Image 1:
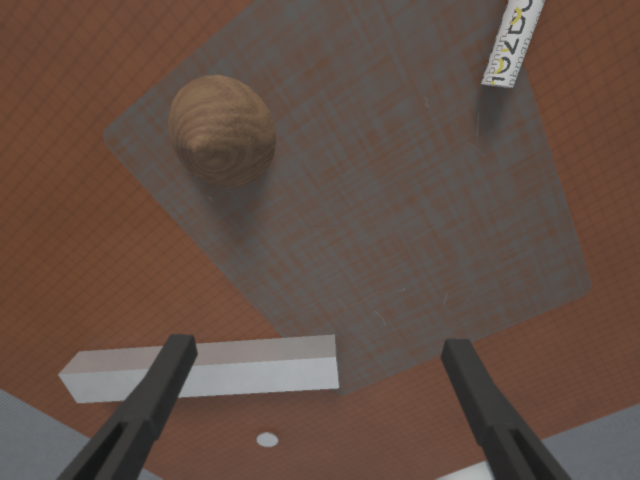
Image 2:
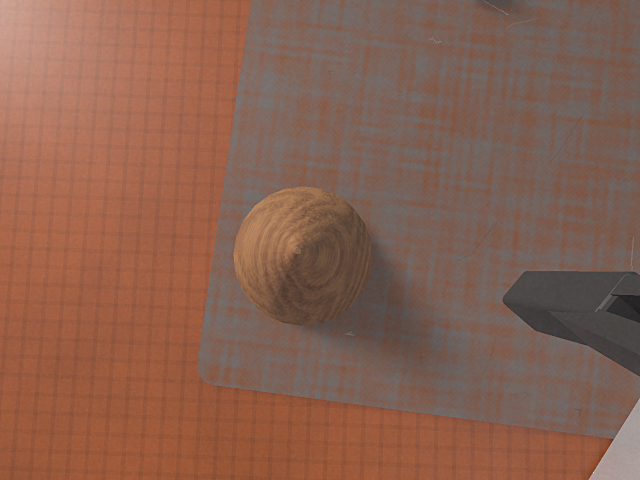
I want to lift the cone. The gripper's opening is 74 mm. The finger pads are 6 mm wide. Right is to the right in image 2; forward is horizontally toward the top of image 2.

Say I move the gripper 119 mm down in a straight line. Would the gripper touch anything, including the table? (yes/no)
no
